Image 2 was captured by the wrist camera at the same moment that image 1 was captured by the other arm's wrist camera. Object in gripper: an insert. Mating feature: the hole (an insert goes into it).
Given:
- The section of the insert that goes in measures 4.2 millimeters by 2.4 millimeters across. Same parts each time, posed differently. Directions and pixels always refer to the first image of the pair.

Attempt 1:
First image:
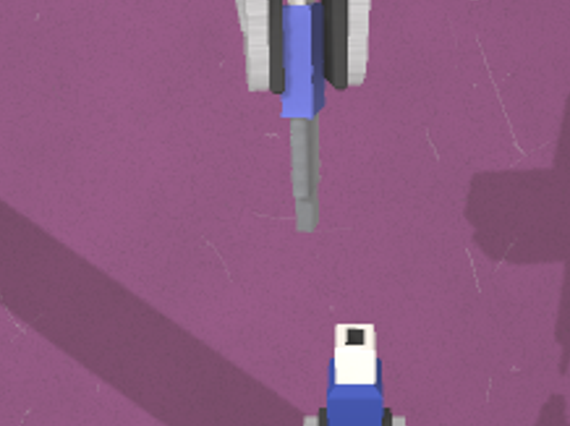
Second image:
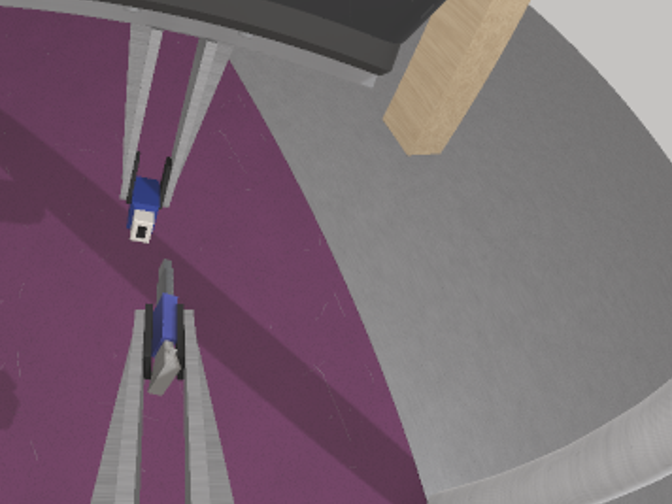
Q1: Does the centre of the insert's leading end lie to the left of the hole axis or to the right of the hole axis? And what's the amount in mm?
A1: 7.1 mm left

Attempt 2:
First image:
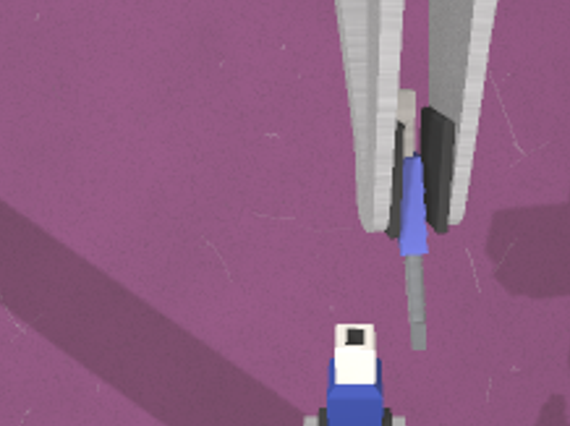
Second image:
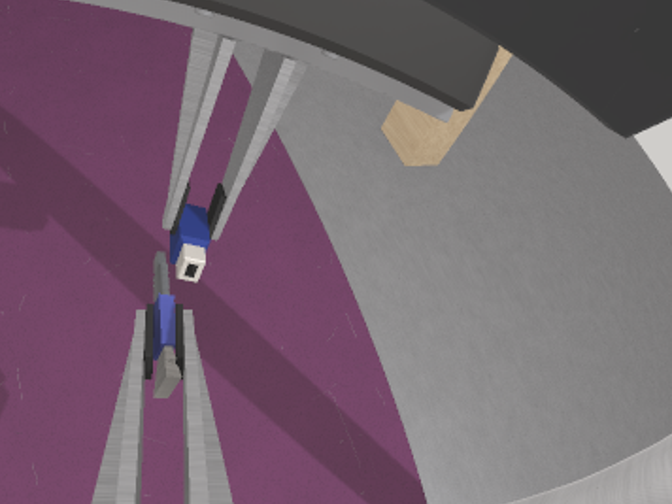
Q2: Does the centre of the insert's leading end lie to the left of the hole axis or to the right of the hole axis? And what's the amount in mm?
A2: 10.8 mm right

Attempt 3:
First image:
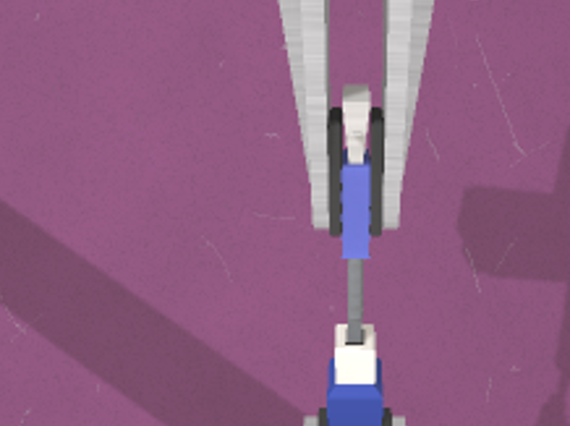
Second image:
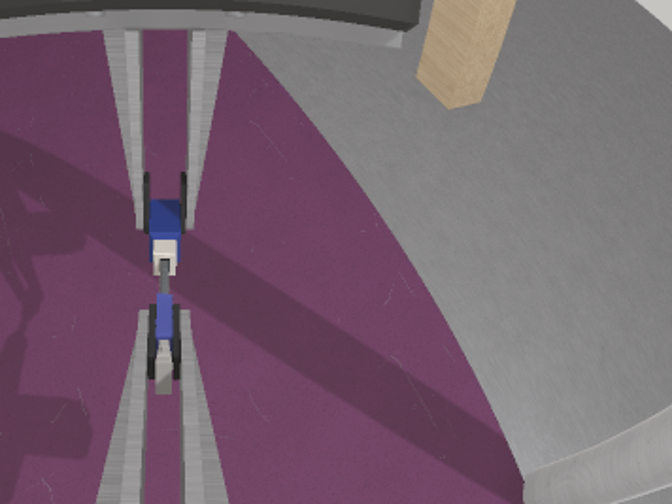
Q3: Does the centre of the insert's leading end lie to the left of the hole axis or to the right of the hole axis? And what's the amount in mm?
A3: 0.0 mm

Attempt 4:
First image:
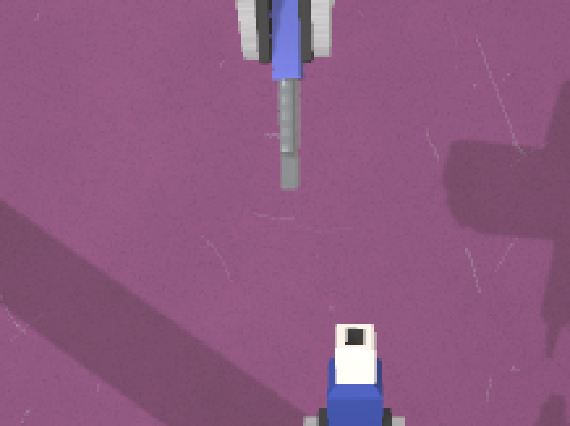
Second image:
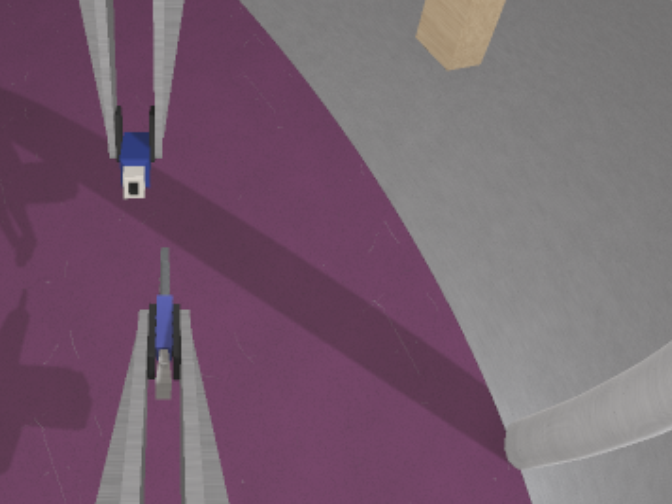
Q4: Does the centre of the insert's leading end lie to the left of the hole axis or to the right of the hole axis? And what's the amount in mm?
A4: 10.0 mm left
